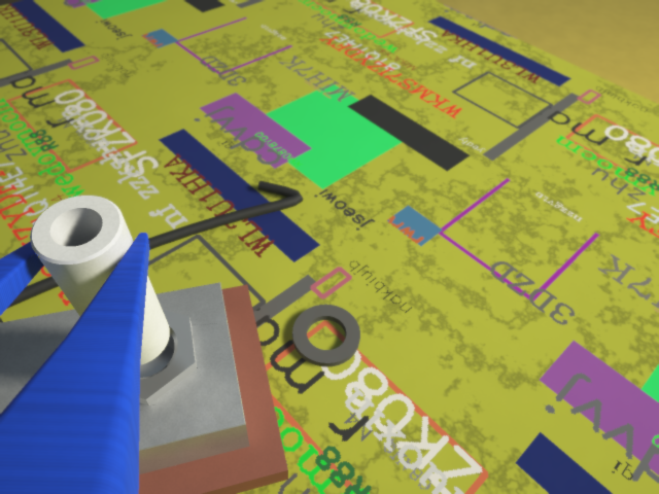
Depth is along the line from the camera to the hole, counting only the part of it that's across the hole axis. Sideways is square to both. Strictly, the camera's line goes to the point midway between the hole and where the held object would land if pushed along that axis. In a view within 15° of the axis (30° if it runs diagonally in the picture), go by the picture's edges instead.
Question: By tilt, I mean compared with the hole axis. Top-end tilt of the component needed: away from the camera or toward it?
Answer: The top end needs tilting 4° away from the camera.
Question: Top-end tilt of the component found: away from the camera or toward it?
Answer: The top end is tilted 4° toward the camera.
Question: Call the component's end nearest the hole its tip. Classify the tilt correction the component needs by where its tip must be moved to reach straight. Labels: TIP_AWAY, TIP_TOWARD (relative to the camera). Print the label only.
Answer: TIP_TOWARD
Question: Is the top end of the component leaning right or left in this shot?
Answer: Left.
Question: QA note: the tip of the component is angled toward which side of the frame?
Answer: Right
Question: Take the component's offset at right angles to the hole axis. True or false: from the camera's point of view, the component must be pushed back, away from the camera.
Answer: True
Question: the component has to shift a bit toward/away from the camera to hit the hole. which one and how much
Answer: away, 5.5 mm
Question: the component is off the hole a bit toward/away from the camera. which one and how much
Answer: toward, 5.5 mm
